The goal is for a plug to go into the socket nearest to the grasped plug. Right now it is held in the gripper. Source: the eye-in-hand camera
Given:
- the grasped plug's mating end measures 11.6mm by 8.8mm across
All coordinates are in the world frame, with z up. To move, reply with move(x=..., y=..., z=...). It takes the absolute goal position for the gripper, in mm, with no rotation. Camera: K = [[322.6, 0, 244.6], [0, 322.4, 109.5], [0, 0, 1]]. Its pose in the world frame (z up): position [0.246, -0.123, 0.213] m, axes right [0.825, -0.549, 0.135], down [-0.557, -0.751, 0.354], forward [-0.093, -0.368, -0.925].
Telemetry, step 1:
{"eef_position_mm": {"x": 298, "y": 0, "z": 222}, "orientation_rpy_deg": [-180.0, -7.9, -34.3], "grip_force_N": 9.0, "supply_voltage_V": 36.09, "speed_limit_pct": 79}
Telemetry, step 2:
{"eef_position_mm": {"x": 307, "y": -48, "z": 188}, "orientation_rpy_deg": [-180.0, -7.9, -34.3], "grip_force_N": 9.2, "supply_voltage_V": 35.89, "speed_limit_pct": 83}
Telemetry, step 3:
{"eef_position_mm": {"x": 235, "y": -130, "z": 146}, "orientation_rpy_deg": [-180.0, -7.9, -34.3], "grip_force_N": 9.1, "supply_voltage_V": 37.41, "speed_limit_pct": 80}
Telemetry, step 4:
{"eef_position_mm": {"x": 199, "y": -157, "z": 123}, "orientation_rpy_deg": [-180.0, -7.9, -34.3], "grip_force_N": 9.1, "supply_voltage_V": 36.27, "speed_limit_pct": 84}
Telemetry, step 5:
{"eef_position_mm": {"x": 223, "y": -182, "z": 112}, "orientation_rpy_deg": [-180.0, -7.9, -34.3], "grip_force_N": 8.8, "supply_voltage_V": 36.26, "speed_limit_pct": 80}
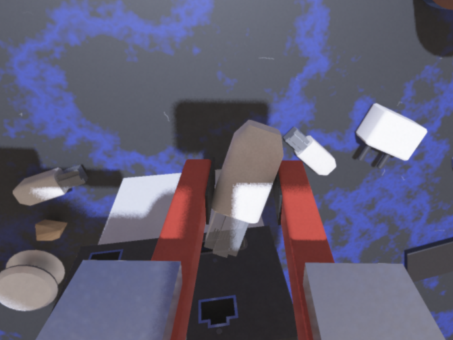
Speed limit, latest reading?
80%

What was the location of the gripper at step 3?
{"x": 235, "y": -130, "z": 146}

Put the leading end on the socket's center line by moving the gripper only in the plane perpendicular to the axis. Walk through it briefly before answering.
Now at {"x": 223, "y": -182, "z": 112}
Move by {"x": -2, "y": 1, "z": 4}
x: 223 - 2 = 221
y: -182 + 1 = -181
z: 112 + 4 = 116
Answer: move(x=221, y=-181, z=116)
